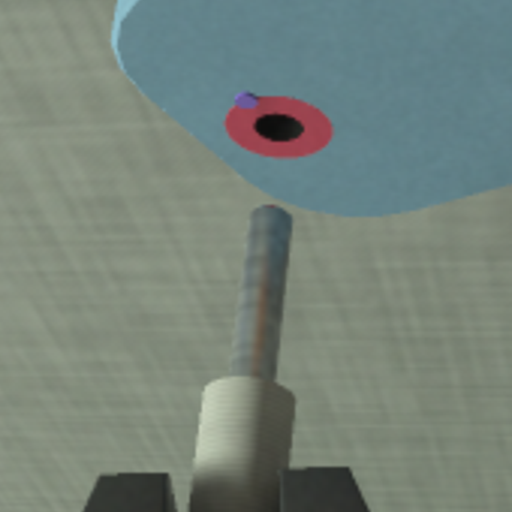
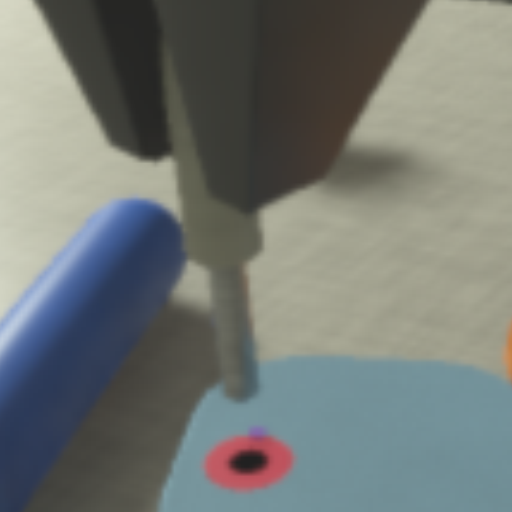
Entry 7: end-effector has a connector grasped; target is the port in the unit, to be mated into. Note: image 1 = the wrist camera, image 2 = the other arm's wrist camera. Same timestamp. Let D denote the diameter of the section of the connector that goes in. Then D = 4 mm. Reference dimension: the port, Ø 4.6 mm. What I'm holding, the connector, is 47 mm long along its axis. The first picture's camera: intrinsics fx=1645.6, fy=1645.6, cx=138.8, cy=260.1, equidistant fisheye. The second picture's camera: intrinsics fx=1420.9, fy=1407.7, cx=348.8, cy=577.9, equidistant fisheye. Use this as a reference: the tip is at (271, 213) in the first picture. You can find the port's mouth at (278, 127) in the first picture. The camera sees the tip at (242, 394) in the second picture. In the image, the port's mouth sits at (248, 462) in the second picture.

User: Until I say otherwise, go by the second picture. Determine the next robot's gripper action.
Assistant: It's lined up and straight, so slide it straight in.
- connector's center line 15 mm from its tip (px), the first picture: (253, 365)
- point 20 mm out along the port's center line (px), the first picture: (257, 321)
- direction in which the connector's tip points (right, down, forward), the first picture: [0.14, -0.86, 0.49]
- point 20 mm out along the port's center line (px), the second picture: (230, 309)
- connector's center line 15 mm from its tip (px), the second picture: (227, 274)
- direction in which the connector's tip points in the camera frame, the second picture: [0.05, 0.73, 0.68]
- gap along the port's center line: 9 mm
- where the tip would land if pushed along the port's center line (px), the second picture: (250, 462)
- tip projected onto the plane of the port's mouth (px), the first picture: (280, 127)
